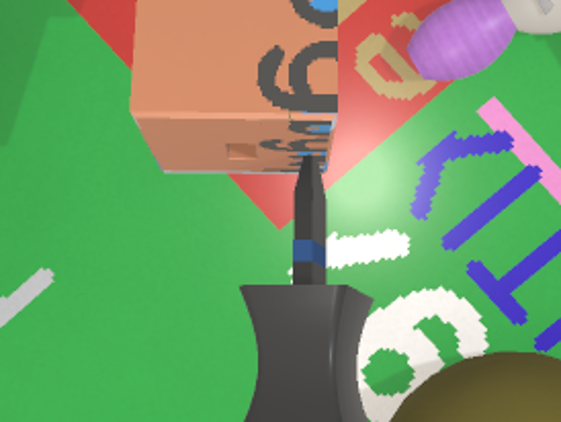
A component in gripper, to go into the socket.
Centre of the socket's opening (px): (241, 152)
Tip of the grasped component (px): (311, 158)
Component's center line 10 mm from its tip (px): (310, 286)
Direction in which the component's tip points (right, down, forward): [0.01, -0.93, 0.37]
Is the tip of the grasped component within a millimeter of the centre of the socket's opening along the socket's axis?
Yes
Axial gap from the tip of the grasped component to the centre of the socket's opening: 0.1 mm
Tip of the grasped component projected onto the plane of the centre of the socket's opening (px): (311, 156)
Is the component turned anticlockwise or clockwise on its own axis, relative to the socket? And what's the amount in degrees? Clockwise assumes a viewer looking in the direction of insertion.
Anticlockwise, 13°
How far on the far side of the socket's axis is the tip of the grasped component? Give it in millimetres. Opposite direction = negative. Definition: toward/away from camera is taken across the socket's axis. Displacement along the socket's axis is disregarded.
1.3
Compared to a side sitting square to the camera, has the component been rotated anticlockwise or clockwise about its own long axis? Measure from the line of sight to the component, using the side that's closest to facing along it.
Anticlockwise
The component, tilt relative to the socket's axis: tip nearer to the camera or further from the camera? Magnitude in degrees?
0°
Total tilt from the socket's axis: 0°
